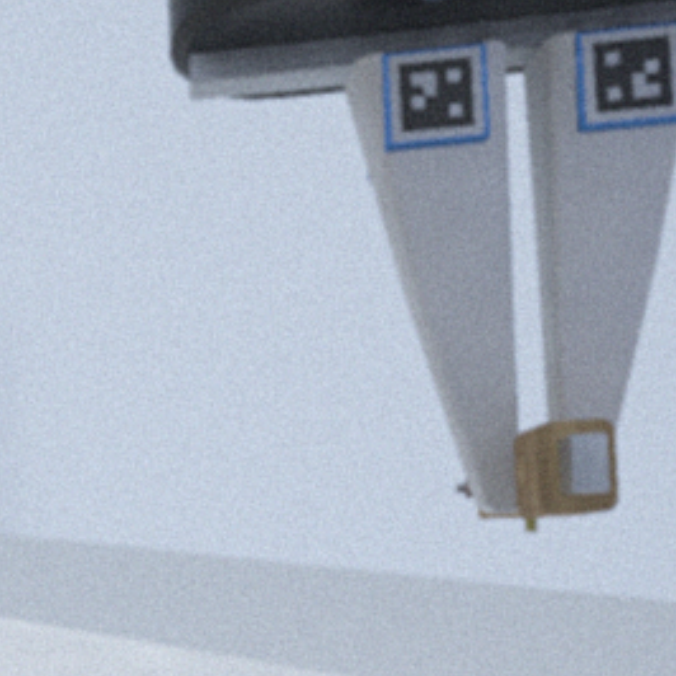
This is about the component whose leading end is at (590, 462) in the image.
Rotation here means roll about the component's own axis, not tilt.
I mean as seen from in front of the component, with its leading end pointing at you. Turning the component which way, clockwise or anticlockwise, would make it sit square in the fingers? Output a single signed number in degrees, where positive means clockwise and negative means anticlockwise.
0
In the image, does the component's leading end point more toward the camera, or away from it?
Toward
